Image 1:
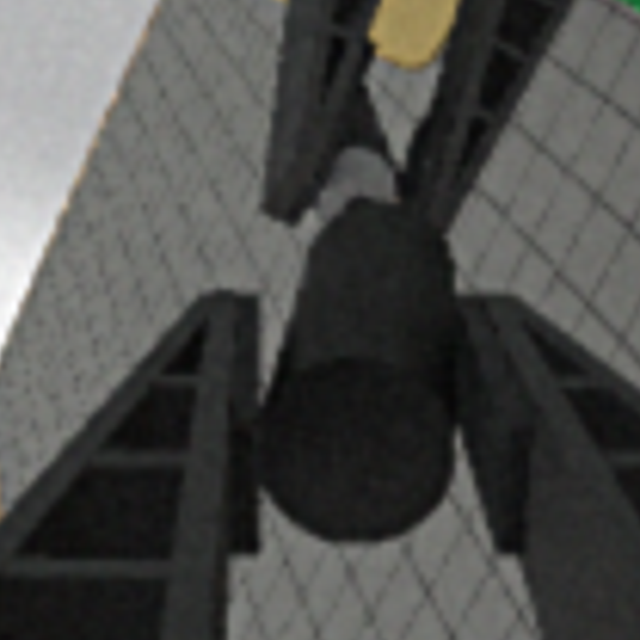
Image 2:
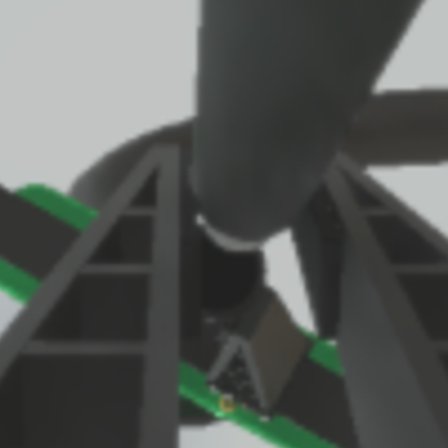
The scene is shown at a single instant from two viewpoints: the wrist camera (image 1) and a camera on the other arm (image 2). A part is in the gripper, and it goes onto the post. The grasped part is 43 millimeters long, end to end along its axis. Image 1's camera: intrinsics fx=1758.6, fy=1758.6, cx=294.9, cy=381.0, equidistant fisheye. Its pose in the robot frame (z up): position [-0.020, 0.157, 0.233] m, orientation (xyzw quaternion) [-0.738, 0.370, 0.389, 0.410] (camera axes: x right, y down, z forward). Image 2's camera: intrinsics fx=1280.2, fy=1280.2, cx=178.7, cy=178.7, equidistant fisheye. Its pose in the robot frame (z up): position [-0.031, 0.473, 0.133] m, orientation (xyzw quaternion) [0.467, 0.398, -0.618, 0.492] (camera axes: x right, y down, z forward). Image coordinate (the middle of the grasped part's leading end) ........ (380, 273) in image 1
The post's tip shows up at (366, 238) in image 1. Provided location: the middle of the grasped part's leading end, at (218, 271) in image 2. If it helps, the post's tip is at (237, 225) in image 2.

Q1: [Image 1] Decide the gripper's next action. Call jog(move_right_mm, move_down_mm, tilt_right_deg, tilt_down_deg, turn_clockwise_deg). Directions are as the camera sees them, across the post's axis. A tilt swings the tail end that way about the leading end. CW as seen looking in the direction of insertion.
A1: jog(0.1, 2.8, 6, -2, 0)
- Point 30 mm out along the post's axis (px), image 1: (383, 314)
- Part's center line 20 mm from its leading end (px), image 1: (370, 343)
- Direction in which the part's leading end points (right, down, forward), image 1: [0.09, -0.34, 0.94]
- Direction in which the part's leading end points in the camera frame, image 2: [0.07, -0.11, -0.99]

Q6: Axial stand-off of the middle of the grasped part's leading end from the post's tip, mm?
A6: Unclear from this far: about 22 to 41 mm. A closer look would help.
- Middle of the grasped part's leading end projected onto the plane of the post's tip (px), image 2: (224, 245)
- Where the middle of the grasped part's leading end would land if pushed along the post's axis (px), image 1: (365, 212)

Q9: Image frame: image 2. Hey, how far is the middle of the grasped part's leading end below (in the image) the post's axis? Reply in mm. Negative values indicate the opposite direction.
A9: 2.4

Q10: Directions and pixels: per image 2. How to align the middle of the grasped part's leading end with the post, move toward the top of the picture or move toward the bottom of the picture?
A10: Up

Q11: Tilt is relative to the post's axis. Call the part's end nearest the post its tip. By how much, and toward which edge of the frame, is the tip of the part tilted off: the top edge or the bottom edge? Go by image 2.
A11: 4.6° toward the bottom edge

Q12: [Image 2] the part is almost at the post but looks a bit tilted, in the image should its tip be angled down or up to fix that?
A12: its tip should be angled up.
